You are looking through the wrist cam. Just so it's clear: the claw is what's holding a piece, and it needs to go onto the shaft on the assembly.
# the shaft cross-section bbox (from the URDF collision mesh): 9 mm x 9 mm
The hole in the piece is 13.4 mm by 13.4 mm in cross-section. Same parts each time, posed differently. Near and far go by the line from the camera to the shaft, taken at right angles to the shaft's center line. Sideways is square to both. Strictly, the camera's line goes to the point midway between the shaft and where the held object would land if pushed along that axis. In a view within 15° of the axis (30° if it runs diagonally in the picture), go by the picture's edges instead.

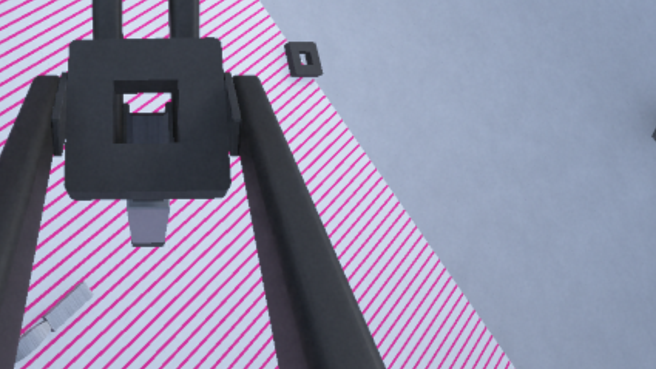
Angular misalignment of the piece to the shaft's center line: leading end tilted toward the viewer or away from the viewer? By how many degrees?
0 deg
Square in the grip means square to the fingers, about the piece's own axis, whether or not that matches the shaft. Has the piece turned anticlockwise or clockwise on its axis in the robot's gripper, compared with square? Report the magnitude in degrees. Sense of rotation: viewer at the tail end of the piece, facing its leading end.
Anticlockwise, 1 deg
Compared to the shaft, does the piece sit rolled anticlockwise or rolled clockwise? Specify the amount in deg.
0 deg
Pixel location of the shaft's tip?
x=148, y=130
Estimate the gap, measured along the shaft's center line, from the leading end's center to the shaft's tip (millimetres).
3 mm

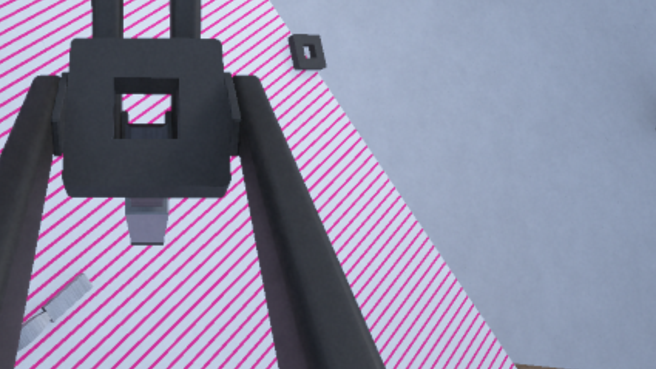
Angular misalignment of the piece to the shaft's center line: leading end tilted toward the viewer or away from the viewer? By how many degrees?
Toward, 6 deg
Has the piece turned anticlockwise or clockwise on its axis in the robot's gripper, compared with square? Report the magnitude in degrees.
0 deg
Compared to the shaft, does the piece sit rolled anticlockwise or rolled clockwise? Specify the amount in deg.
0 deg
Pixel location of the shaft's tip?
x=146, y=142
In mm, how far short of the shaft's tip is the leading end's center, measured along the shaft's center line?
Hard to tell when looking along the axis: about 0 to 14 mm. A side view would help.

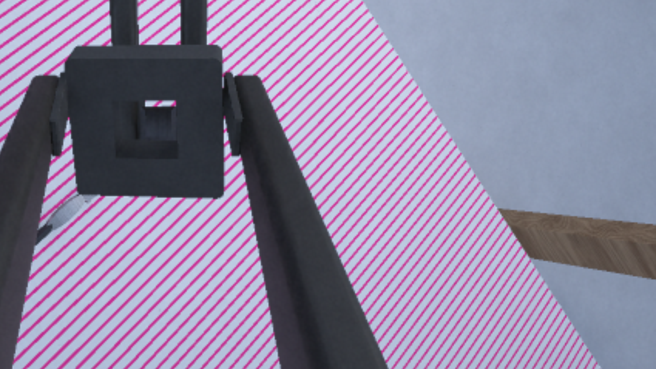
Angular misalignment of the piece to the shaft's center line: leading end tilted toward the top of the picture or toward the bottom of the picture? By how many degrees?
Up, 31 deg
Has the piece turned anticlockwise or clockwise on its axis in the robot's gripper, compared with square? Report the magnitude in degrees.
Anticlockwise, 3 deg
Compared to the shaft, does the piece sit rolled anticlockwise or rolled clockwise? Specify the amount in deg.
0 deg
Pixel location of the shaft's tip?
x=158, y=123
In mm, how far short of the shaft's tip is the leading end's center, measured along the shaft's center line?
Hard to tell when looking along the axis: about 16 to 34 mm. A side view would help.

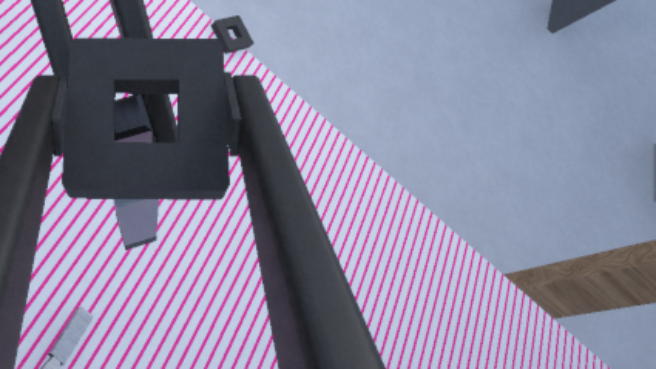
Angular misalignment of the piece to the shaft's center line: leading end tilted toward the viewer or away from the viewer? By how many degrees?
0 deg
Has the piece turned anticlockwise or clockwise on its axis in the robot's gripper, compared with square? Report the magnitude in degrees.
0 deg
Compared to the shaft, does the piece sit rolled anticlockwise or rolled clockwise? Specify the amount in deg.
Clockwise, 17 deg
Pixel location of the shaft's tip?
x=126, y=115
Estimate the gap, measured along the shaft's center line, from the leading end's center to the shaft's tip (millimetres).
0 mm

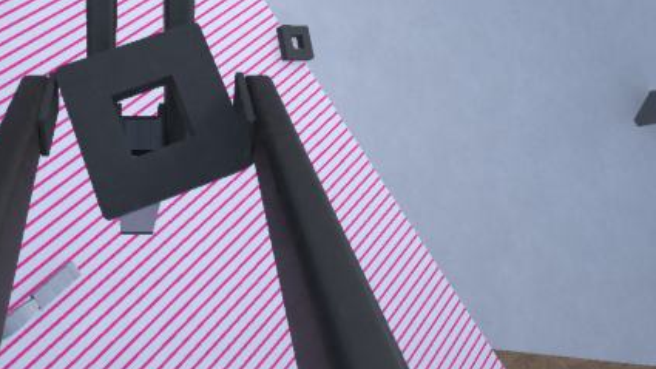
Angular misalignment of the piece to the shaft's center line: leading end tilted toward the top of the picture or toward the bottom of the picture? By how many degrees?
Up, 5 deg
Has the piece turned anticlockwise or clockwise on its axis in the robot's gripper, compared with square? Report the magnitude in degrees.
Anticlockwise, 20 deg
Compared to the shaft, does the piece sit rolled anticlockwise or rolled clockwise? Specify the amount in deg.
Anticlockwise, 21 deg
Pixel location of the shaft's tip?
x=140, y=134
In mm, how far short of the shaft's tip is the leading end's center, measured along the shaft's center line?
Hard to tell when looking along the axis: about 0 to 13 mm. A side view would help.

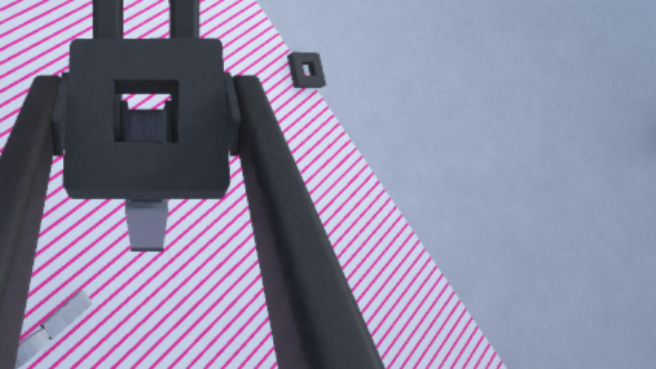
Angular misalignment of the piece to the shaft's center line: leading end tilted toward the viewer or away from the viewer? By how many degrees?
0 deg
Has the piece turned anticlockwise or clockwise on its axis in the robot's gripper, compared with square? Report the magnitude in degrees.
0 deg
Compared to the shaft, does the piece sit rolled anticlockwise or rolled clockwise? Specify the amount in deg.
0 deg
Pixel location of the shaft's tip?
x=146, y=126
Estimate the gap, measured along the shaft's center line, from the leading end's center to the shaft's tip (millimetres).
2 mm

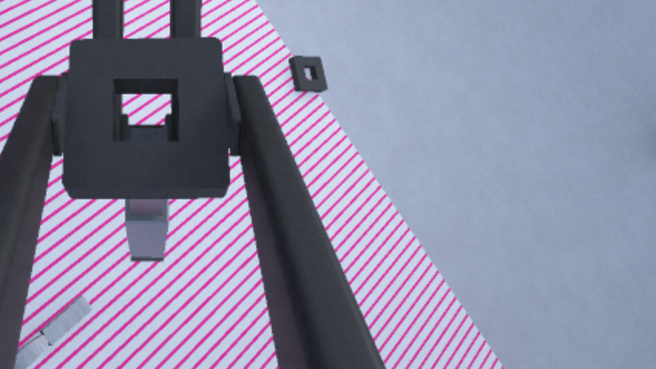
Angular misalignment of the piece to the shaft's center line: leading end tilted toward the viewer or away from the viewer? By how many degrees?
Toward, 1 deg
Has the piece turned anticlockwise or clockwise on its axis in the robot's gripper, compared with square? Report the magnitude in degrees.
0 deg
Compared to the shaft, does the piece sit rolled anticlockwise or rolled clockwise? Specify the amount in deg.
0 deg
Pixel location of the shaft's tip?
x=146, y=142
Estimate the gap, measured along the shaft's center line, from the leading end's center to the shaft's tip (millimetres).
2 mm

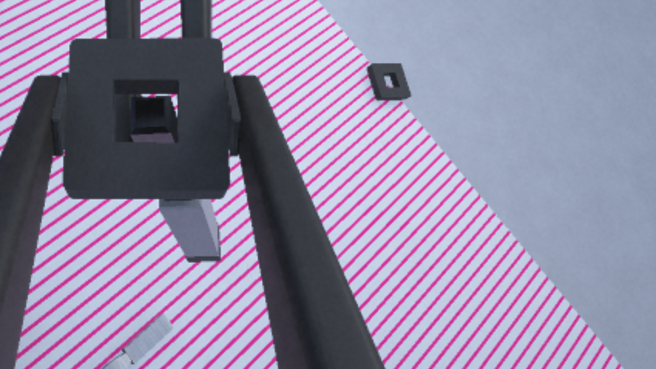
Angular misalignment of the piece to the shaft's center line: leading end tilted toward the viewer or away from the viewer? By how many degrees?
Away, 6 deg
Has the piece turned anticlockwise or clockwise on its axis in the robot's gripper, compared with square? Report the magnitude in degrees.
0 deg
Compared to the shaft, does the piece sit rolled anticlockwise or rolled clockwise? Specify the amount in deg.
0 deg
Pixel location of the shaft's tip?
x=149, y=112
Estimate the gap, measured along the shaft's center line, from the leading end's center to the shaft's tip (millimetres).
3 mm
